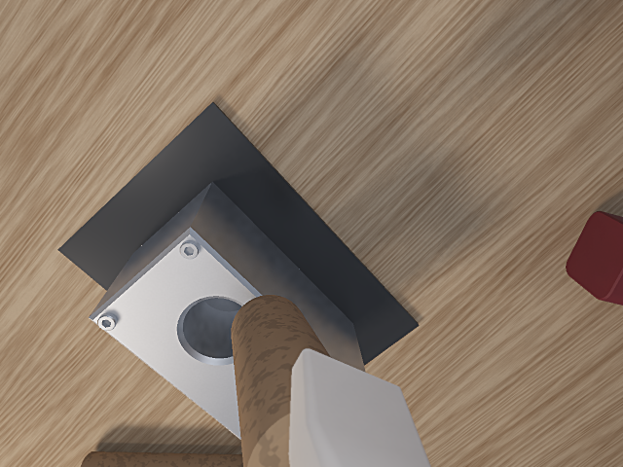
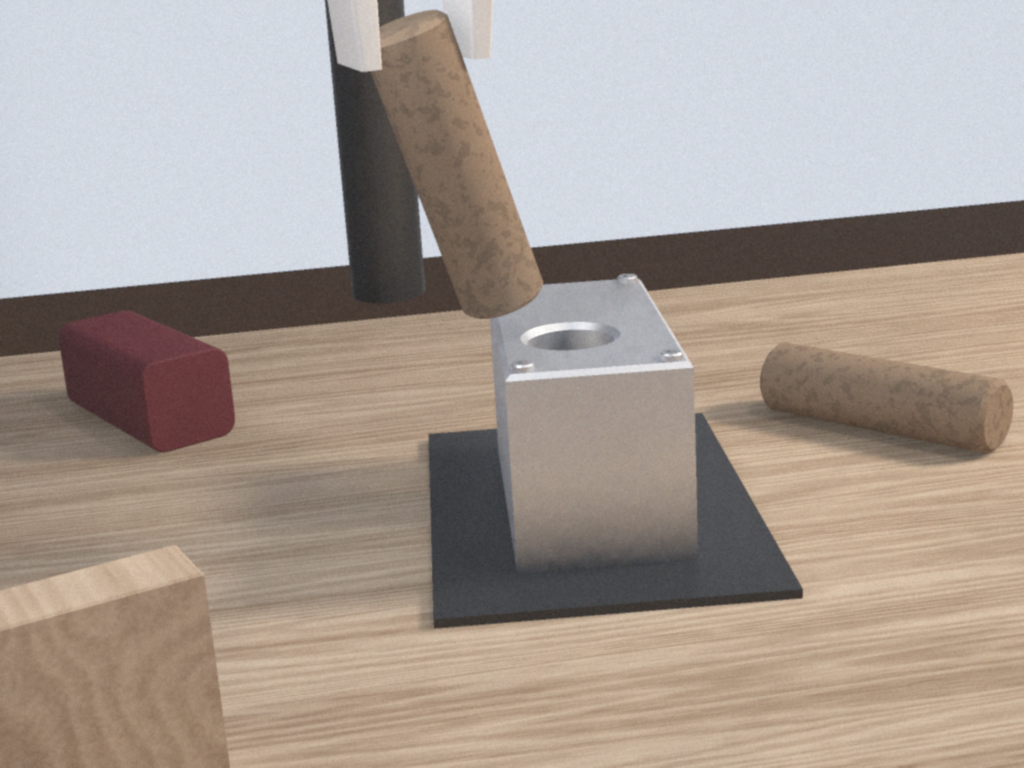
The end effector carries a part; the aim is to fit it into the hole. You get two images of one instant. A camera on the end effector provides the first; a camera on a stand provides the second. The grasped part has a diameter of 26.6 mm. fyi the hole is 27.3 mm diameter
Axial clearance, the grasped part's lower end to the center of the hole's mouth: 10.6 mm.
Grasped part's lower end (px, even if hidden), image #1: (268, 329)
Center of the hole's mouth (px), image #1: (218, 331)
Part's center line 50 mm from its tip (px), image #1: (288, 387)
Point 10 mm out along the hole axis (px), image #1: (214, 346)
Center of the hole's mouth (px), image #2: (570, 335)
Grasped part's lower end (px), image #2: (504, 301)
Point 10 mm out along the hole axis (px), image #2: (568, 304)
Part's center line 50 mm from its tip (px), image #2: (450, 154)
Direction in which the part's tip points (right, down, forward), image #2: [0.32, 0.85, 0.41]
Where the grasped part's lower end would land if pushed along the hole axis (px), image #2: (506, 333)
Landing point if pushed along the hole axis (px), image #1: (269, 314)

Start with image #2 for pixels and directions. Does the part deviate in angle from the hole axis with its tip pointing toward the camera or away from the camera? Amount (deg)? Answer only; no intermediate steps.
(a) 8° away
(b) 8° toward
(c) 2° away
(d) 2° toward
a

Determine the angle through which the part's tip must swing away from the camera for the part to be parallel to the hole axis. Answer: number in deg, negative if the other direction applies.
-8

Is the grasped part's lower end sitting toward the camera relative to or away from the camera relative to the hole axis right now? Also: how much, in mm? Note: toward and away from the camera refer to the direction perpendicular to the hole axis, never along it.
Away, 6.4 mm

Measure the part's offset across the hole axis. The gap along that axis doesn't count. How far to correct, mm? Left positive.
-19.9 mm

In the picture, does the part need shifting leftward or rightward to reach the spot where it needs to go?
It needs shifting rightward.

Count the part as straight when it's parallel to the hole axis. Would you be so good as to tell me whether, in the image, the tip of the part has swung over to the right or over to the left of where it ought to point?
It has swung 15° over to the right.

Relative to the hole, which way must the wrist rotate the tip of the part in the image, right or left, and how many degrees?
Left, 15 degrees

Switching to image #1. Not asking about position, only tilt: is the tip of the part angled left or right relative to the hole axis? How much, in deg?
Left, 5°

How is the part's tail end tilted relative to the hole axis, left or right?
Right

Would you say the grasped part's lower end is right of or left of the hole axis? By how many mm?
Right, 18.3 mm

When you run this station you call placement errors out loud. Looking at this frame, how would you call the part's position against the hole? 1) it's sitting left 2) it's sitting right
2

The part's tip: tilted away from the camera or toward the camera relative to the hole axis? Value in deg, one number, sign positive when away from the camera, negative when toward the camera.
16
